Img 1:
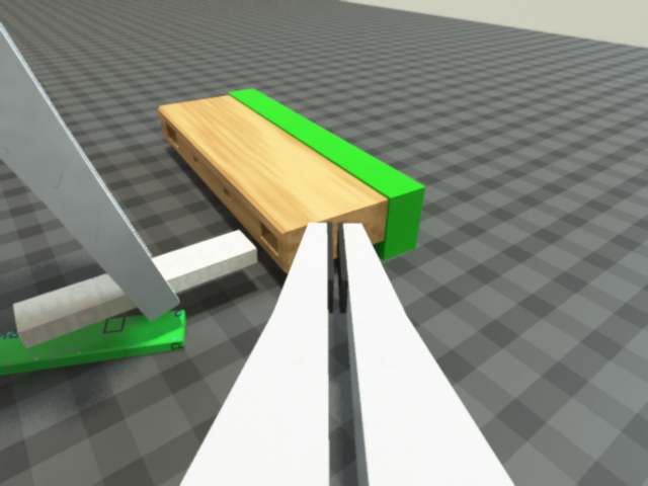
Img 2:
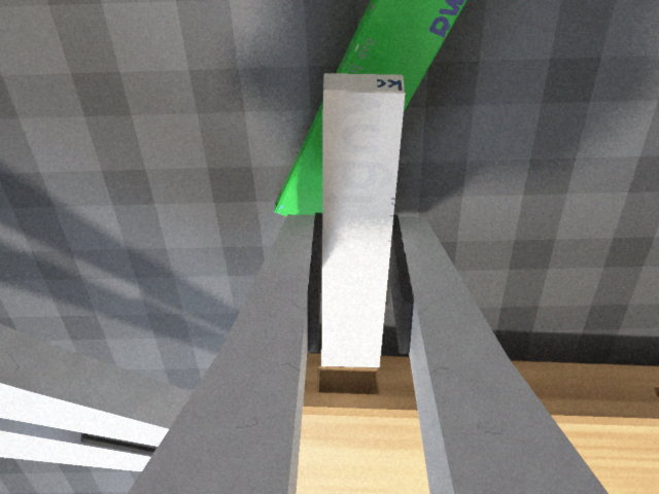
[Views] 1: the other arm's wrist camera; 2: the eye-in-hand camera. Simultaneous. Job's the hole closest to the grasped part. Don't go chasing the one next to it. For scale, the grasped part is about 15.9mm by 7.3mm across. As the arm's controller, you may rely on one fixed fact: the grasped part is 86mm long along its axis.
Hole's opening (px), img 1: (268, 237)
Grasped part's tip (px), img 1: (248, 245)
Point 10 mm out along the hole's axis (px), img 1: (247, 244)
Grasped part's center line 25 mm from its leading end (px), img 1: (192, 265)
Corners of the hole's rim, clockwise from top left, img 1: (259, 221), (276, 239), (277, 254), (260, 236)
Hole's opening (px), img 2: (348, 380)
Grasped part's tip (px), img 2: (350, 357)
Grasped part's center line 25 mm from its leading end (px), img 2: (353, 295)
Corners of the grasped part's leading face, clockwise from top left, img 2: (322, 346), (378, 347), (379, 368), (321, 366)
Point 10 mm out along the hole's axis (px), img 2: (350, 358)
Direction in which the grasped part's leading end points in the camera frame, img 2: [-0.01, 0.74, 0.67]
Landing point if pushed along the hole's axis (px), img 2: (348, 377)
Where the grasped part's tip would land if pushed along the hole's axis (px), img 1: (268, 239)
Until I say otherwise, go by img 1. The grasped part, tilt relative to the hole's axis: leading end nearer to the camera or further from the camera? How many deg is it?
2 degrees further
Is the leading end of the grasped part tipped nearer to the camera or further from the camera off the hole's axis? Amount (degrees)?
2 degrees further
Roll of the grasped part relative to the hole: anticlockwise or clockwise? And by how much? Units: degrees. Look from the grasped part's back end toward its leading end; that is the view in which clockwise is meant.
1 degree clockwise
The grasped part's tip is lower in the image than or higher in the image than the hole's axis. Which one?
Lower
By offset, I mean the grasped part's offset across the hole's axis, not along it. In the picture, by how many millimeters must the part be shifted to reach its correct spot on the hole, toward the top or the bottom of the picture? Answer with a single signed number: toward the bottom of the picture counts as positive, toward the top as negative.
-1 mm
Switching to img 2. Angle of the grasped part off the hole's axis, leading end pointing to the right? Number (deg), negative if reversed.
3
